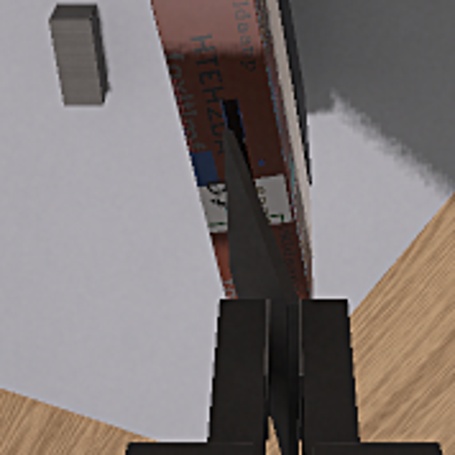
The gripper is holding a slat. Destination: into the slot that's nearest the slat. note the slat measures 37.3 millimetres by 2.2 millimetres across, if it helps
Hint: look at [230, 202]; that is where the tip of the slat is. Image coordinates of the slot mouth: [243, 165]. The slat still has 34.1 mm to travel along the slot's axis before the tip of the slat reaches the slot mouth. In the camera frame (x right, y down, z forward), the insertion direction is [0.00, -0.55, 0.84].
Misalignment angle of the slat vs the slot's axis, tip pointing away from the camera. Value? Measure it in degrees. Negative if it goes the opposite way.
4
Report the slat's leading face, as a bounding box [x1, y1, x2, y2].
[223, 129, 237, 269]
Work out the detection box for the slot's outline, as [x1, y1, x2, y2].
[222, 99, 262, 225]
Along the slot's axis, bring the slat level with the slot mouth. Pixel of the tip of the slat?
[237, 141]
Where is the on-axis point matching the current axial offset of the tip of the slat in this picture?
[237, 228]
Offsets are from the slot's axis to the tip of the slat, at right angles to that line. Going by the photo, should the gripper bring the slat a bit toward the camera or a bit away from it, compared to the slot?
A bit away from the camera, 6.9 mm.
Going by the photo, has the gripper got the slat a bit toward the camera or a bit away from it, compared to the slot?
A bit toward the camera, 6.9 mm.
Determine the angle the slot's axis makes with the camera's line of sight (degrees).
27
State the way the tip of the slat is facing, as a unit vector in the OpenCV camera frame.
[-0.20, -0.50, 0.84]
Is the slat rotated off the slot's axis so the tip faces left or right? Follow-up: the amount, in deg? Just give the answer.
11° left
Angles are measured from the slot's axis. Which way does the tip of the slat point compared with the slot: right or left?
Left
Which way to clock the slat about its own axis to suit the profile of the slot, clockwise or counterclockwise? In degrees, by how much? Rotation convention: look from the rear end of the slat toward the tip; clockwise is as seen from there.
10° counterclockwise
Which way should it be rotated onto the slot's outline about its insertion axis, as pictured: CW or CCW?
CCW
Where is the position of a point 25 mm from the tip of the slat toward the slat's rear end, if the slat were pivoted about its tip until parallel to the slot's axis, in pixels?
[224, 259]
